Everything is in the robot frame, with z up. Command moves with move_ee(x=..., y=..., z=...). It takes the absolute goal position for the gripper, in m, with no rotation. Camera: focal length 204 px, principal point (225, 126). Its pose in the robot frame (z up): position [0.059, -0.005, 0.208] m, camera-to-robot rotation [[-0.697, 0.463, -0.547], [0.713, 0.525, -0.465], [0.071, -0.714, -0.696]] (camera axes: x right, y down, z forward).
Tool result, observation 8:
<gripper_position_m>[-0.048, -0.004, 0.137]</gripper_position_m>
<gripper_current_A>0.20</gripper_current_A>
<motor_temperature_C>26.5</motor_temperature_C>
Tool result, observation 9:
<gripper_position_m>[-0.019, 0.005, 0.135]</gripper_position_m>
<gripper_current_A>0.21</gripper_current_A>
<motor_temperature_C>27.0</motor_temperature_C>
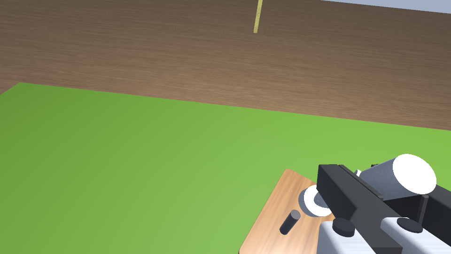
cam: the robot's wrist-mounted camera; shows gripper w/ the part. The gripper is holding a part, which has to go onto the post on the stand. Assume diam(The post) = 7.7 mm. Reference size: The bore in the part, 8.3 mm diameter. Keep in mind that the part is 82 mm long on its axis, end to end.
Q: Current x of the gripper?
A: -0.019
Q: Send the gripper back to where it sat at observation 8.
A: move_ee(x=-0.048, y=-0.004, z=0.137)
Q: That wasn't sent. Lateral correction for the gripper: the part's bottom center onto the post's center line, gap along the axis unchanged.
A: move_ee(x=-0.023, y=0.002, z=0.135)
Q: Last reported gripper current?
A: 0.21 A
